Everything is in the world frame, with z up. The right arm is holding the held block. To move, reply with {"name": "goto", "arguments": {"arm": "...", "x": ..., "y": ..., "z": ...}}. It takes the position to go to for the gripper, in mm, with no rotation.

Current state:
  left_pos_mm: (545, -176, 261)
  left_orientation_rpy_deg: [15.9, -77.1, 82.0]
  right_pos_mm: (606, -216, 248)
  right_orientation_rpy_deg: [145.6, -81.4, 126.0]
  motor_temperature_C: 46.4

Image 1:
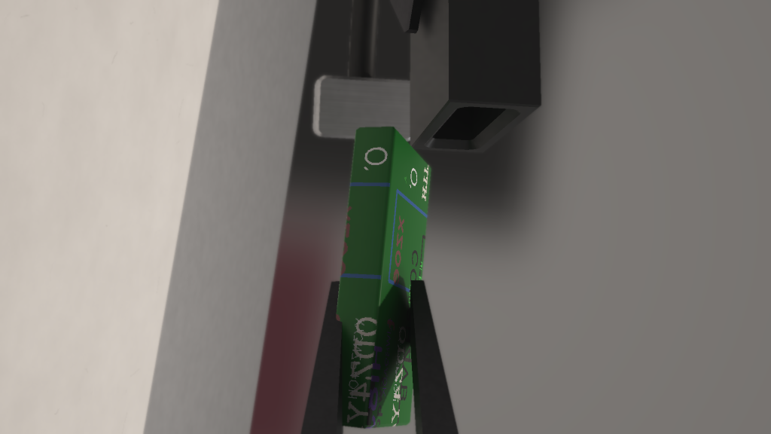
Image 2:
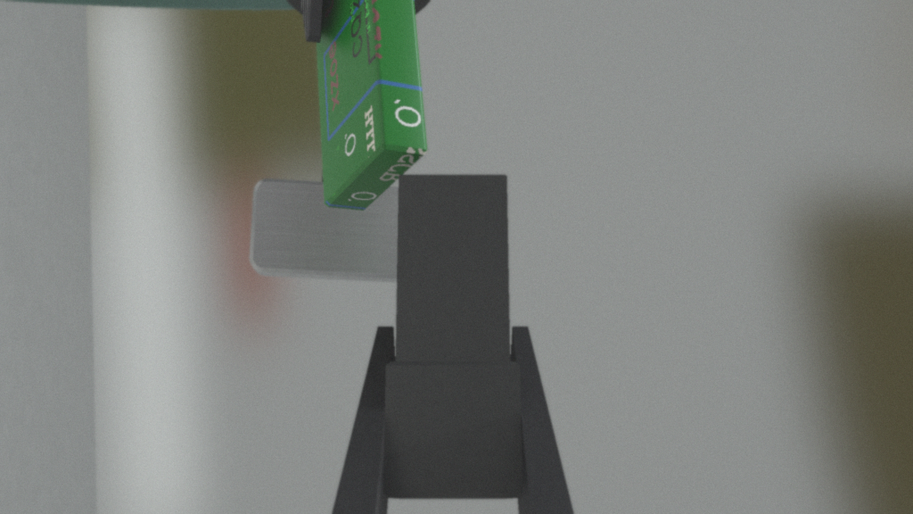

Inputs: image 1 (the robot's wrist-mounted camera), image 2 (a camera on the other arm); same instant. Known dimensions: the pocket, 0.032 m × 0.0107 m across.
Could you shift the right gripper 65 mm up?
{"name": "goto", "arguments": {"arm": "right", "x": 606, "y": -216, "z": 313}}

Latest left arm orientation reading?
[15.9, -77.1, 82.0]
